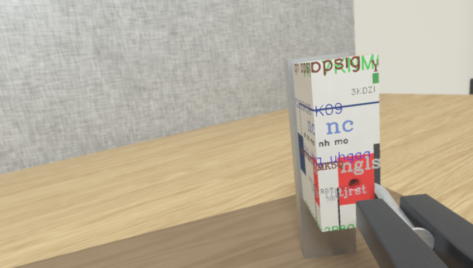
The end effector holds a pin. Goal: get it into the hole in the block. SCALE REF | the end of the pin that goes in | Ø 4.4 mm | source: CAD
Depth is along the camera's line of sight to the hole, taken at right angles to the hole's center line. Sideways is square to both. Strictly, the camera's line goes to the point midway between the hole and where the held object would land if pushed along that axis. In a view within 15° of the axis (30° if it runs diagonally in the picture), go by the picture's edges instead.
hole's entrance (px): (354, 185)
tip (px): (375, 183)
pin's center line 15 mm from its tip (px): (387, 200)
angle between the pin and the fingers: 7°
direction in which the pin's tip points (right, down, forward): [0.14, -0.28, 0.95]
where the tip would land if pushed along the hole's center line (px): (374, 183)

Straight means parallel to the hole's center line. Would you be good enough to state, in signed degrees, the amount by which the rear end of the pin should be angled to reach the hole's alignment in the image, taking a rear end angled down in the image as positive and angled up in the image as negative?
-9°

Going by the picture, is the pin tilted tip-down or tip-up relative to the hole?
tip-up

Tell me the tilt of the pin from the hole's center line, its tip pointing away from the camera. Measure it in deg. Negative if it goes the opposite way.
5

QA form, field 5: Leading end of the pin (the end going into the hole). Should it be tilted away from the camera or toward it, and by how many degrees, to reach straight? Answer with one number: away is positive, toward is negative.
-5°

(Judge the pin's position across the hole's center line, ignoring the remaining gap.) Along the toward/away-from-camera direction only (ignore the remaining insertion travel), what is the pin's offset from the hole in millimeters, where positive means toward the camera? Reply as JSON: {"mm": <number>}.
{"mm": -6.3}

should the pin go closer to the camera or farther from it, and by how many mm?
closer to the camera, 6.3 mm
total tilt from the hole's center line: 10°
